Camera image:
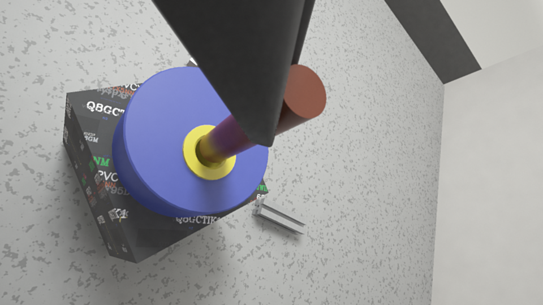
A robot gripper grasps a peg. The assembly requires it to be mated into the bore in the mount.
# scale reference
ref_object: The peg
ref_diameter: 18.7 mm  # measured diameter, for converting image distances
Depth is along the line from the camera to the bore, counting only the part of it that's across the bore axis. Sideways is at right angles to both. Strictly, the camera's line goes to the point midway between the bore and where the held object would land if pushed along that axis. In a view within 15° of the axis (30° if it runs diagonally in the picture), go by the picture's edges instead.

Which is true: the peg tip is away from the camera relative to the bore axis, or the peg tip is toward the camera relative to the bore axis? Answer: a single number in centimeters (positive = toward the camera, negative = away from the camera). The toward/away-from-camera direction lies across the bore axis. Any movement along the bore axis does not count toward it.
-0.14
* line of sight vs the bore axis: 29°
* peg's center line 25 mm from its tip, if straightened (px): (236, 135)
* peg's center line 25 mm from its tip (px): (231, 137)
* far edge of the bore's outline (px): (223, 144)
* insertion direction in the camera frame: [-0.60, 0.24, 0.76]
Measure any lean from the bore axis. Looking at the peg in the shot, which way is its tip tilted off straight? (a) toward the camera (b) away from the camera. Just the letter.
b
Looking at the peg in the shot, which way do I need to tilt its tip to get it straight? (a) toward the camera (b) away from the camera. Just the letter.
a
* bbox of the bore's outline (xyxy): [196, 136, 225, 167]
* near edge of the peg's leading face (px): (202, 155)
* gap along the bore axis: 0.39 cm
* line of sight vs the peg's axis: 23°
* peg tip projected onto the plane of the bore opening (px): (212, 149)
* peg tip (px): (215, 147)
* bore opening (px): (211, 151)
